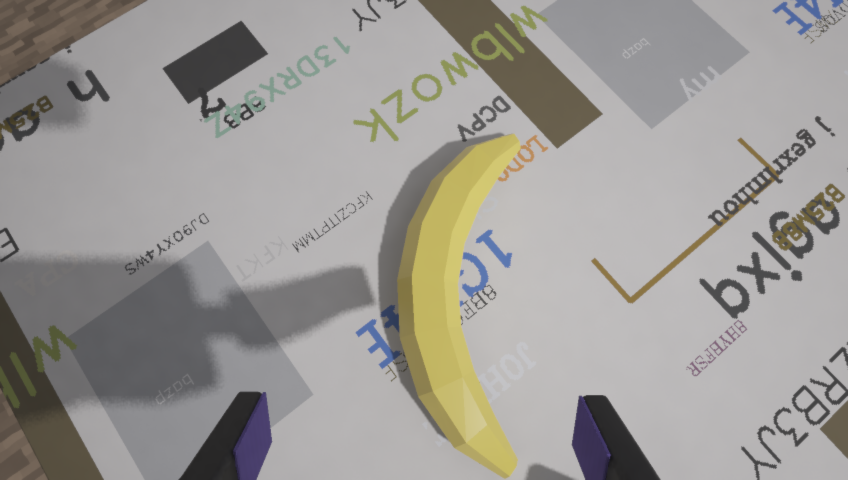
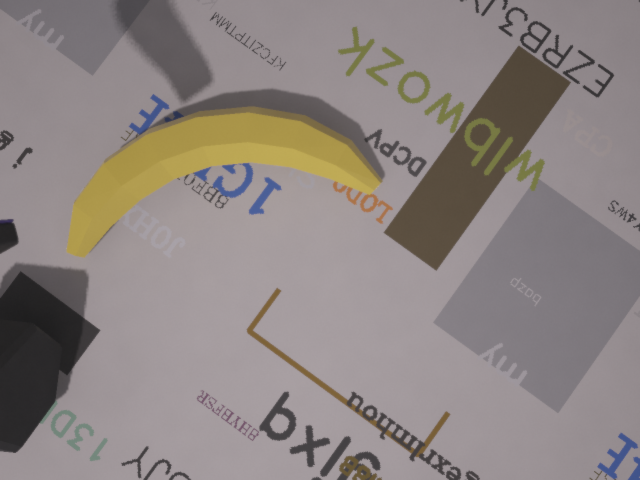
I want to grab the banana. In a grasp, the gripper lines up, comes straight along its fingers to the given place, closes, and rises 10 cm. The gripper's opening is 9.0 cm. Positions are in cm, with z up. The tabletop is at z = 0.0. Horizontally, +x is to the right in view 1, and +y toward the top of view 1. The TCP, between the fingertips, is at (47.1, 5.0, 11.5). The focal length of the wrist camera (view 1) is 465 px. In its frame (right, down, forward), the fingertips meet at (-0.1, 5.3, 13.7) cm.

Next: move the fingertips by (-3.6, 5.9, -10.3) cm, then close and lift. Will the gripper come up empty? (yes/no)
yes

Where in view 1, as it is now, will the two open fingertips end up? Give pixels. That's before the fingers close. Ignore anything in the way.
(273, 281) and (439, 282)

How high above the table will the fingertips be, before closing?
1.2 cm

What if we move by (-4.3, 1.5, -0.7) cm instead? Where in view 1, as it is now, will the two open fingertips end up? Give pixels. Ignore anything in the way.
(145, 365) and (429, 368)

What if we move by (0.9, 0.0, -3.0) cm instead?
(321, 408) and (573, 410)

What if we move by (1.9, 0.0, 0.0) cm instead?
(335, 417) and (640, 420)

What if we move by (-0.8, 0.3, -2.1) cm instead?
(266, 401) and (530, 403)

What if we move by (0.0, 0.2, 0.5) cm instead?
(264, 412) and (579, 416)

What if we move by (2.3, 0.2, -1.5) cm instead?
(355, 405) and (631, 408)
